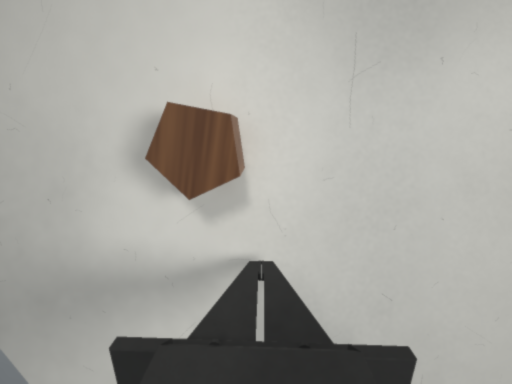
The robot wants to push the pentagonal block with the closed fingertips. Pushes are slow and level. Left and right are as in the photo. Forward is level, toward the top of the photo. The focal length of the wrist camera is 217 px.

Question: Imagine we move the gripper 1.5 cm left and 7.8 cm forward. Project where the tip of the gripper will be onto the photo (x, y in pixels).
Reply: [239, 155]

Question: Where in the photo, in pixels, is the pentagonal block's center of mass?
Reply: [202, 149]

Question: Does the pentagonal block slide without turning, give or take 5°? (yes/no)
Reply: no

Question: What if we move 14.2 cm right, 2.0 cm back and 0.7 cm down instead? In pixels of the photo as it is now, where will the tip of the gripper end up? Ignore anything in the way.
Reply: [448, 285]

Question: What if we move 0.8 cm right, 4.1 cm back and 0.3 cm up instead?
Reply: [271, 314]
